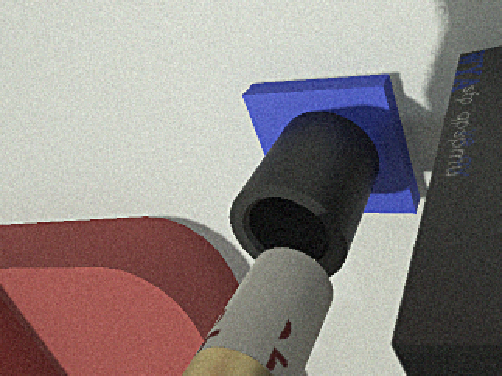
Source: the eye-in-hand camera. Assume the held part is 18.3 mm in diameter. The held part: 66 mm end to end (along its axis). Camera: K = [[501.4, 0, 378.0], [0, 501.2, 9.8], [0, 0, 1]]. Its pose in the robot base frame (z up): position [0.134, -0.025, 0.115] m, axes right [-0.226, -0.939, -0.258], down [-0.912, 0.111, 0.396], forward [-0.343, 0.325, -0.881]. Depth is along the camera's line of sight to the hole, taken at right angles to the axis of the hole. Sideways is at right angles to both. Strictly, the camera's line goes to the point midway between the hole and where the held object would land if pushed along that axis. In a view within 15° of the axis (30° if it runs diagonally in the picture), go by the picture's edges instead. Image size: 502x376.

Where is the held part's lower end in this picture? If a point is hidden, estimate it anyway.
(293, 281)

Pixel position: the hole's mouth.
(286, 235)

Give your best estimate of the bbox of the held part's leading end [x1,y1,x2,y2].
[254, 246, 333, 316]

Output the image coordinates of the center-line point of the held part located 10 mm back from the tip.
(271, 322)

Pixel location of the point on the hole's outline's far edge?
(274, 260)

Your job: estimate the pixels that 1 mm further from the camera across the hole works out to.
2.9

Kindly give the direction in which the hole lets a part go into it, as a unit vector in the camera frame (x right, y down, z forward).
[0.26, -0.40, 0.88]

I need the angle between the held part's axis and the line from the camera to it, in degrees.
51.5 degrees

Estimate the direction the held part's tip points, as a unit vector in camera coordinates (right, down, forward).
[0.26, -0.29, 0.92]

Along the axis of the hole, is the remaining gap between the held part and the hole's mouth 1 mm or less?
No

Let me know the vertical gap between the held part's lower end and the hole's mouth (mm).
8.8 mm

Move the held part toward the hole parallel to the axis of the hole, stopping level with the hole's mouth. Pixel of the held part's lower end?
(309, 248)

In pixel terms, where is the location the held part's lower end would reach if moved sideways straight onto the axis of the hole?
(269, 267)

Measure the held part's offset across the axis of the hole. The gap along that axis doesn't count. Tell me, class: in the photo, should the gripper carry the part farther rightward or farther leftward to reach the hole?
It should carry it farther leftward.

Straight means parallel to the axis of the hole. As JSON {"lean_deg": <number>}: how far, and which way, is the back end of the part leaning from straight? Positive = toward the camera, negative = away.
{"lean_deg": 5.7}

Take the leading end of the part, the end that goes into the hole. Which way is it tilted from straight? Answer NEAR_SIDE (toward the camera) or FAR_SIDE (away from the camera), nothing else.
FAR_SIDE

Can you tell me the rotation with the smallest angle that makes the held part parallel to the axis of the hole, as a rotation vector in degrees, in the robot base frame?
[-1, -6, 0]

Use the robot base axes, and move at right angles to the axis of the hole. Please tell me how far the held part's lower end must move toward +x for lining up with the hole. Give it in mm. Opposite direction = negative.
3.7

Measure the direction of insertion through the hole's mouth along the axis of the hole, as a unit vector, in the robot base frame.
[0.00, 0.00, -1.00]

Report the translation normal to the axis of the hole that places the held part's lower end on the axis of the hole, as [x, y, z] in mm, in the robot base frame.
[3.7, 4.5, 0.0]

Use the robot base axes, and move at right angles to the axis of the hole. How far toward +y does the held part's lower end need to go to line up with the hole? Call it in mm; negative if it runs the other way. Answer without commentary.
4.5
